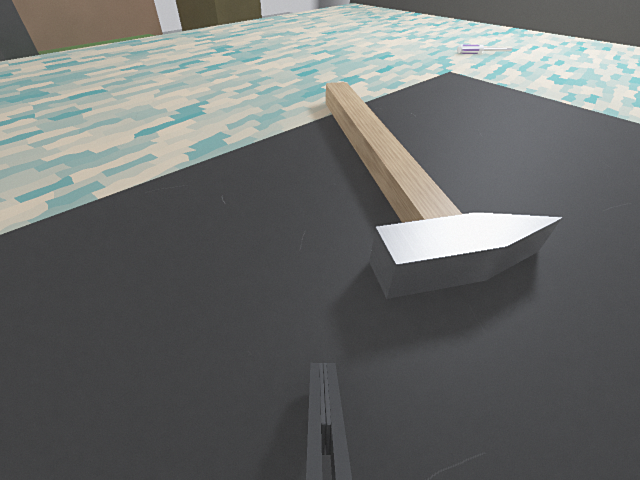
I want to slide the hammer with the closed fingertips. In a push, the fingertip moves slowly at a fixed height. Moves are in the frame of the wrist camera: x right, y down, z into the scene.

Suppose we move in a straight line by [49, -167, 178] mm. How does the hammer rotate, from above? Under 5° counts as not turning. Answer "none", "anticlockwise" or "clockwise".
clockwise

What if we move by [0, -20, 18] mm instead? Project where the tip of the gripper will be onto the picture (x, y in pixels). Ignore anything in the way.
[322, 316]
